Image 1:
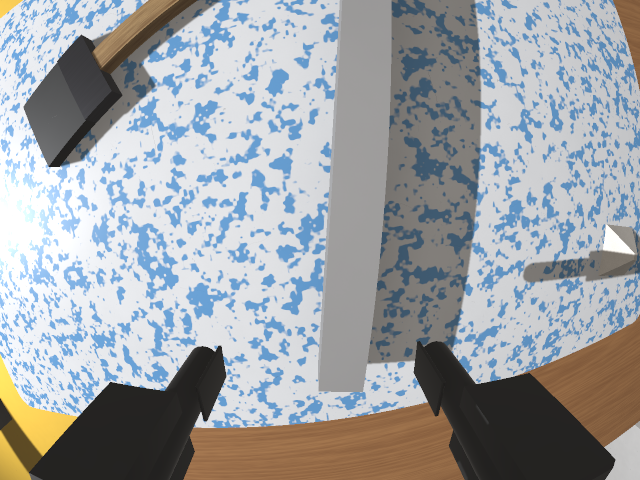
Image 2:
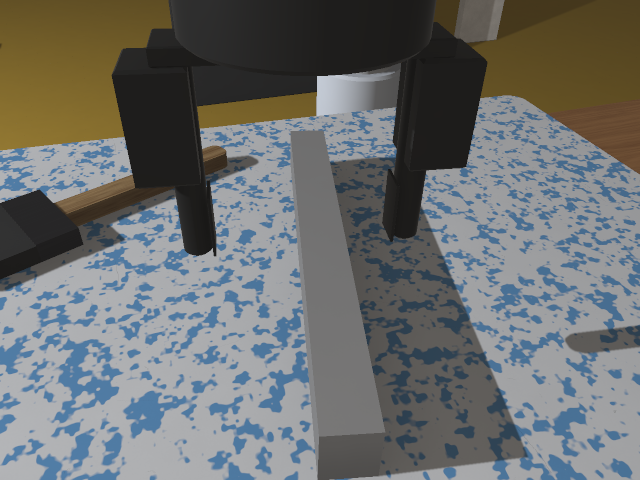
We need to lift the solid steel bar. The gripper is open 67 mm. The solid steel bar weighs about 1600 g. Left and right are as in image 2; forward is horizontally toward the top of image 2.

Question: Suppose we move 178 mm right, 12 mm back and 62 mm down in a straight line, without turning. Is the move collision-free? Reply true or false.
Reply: true
